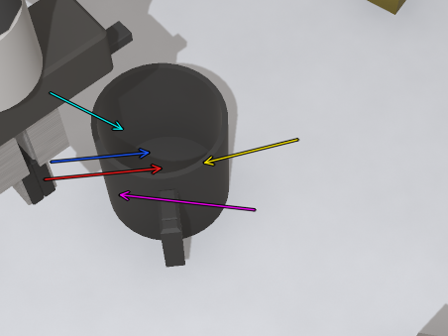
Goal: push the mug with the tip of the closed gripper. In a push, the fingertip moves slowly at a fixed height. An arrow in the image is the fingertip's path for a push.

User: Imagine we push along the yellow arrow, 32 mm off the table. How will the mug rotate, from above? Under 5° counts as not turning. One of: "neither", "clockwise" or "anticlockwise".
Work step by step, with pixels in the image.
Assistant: The push goes from (297, 139) to (204, 162).
In the image, it goes mostly left.
The center of mass is at (166, 168).
The push's line passes through the center of mass.
Pushing left, through the center of mass, slides it with almost no turn.
Answer: neither
